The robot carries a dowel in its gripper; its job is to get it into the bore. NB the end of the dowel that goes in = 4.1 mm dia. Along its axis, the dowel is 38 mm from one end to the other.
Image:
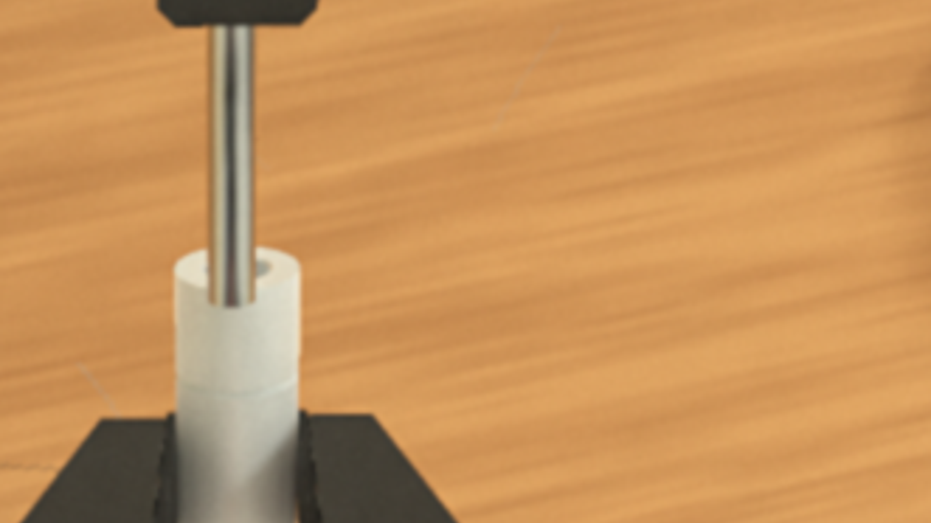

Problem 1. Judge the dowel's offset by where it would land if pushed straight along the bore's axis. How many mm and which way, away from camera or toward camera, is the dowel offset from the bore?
7.9 mm toward the camera.
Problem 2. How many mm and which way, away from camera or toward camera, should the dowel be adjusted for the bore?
7.9 mm away from the camera.
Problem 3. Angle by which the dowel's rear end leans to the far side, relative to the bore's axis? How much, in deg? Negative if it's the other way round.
0
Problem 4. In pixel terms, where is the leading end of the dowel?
[231, 298]
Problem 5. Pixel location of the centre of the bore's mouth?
[237, 267]
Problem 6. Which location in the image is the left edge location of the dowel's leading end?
[207, 299]
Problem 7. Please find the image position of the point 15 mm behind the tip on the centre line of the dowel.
[231, 128]
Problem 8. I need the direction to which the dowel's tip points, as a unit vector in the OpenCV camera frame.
[-0.02, 0.98, 0.21]
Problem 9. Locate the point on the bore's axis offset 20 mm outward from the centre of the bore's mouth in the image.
[237, 49]
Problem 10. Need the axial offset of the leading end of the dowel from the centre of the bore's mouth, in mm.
0.1
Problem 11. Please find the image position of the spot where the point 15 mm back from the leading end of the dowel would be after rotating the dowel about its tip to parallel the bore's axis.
[231, 128]
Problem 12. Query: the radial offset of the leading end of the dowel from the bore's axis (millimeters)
7.9
